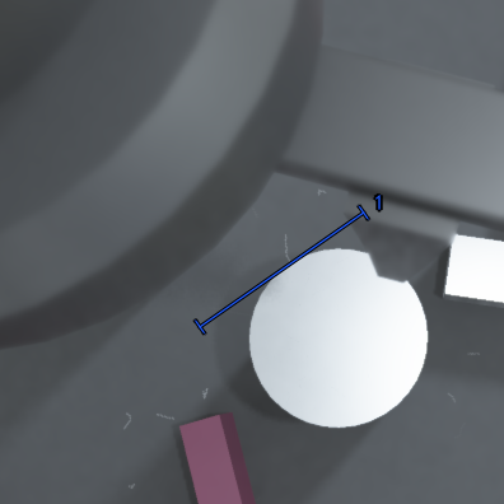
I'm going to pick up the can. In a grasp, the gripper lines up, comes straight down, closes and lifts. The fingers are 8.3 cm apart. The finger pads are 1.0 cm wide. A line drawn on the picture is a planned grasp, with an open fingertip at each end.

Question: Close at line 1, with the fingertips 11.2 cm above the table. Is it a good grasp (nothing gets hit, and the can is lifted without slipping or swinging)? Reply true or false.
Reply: false
